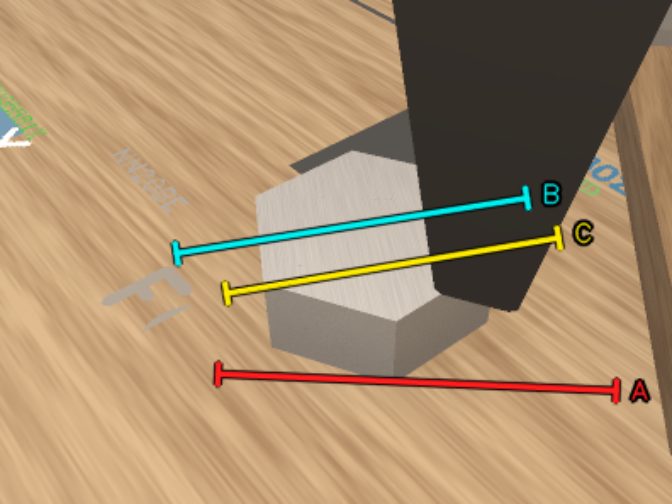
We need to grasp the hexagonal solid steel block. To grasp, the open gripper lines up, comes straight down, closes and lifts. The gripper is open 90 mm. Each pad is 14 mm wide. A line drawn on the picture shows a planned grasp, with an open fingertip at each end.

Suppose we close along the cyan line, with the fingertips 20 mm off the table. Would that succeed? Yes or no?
Yes
